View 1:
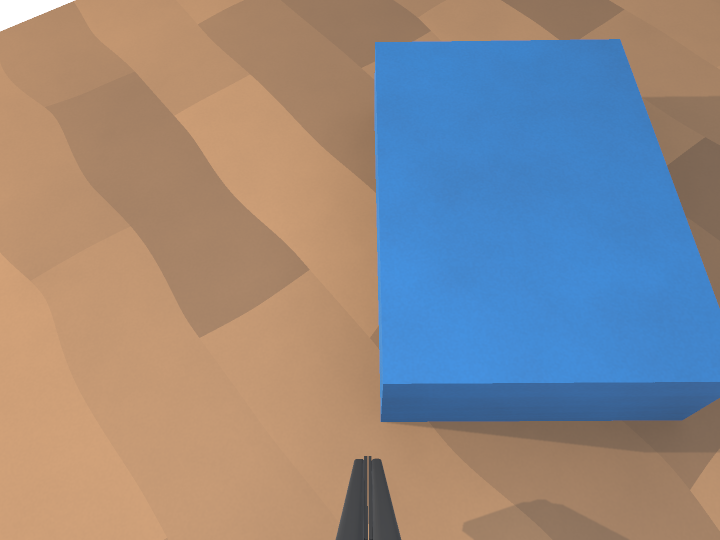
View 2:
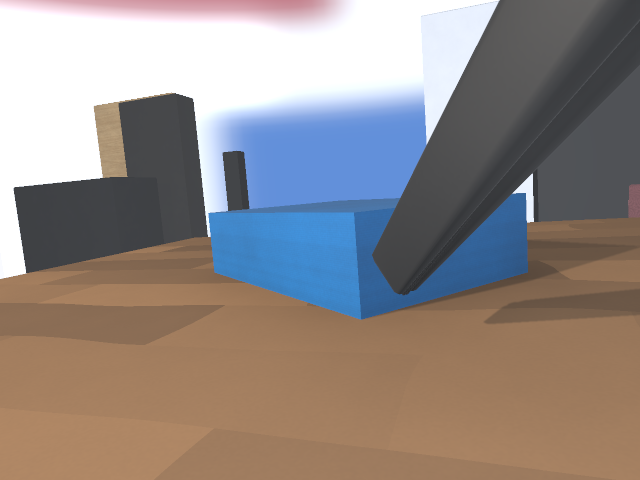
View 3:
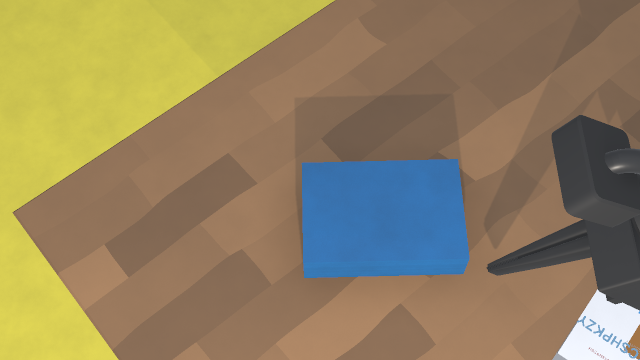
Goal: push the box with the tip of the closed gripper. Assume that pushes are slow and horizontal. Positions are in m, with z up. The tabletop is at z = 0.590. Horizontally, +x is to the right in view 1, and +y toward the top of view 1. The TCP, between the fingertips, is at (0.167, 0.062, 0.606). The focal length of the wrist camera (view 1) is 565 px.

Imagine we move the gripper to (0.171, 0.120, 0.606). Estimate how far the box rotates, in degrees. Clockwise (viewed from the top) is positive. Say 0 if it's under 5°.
18

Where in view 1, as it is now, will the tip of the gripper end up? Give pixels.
(380, 269)

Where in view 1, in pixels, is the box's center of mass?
(512, 211)

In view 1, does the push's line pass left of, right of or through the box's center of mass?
Left of it

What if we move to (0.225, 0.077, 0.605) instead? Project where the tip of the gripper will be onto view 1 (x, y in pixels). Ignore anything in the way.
(602, 418)

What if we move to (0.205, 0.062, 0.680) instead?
(677, 359)

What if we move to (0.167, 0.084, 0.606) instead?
(367, 391)

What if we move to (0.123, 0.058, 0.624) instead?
(151, 484)
